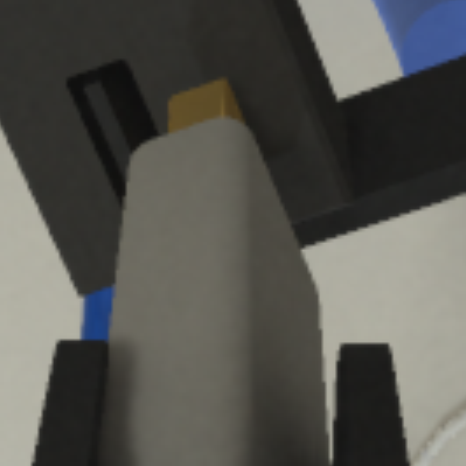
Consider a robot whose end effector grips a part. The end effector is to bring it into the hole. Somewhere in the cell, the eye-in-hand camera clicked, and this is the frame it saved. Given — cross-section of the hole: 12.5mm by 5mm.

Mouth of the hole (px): (125, 138)
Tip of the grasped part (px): (226, 154)
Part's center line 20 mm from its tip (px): (224, 288)
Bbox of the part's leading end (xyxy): [169, 75, 282, 230]
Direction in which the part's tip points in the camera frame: [-0.01, -0.33, 0.95]
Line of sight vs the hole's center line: 26°
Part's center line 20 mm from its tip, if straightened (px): (224, 288)
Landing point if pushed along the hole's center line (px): (226, 142)
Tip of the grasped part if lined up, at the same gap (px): (124, 150)
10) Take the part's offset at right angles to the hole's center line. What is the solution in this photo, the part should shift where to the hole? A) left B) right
A
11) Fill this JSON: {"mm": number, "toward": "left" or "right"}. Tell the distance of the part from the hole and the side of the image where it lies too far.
{"mm": 7.7, "toward": "right"}
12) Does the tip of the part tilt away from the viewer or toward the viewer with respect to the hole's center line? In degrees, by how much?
0°
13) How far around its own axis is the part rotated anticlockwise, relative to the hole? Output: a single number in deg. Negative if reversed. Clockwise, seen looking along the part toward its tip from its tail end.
0
